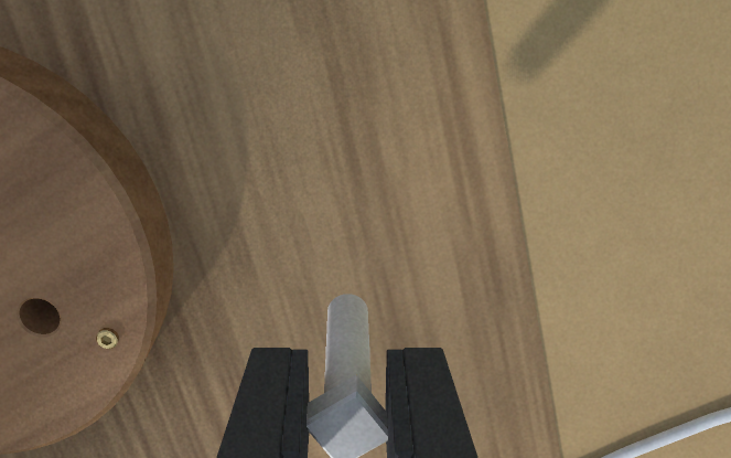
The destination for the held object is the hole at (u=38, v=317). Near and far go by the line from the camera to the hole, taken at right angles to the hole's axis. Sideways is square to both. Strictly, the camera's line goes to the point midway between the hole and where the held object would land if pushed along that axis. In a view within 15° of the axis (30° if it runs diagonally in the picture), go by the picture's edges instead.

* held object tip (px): (347, 310)
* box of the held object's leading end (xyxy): [327, 292, 367, 328]
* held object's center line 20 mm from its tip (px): (347, 375)
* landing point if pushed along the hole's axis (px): (350, 289)
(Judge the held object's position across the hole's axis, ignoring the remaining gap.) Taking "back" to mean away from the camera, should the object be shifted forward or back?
back
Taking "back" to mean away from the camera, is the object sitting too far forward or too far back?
too far forward
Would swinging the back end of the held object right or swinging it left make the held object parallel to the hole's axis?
left
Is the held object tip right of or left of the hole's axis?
right
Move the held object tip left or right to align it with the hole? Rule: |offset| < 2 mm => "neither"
left
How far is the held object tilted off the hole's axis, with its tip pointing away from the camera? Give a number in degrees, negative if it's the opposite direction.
2
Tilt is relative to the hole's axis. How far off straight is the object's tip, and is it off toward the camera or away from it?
2°, away from the camera
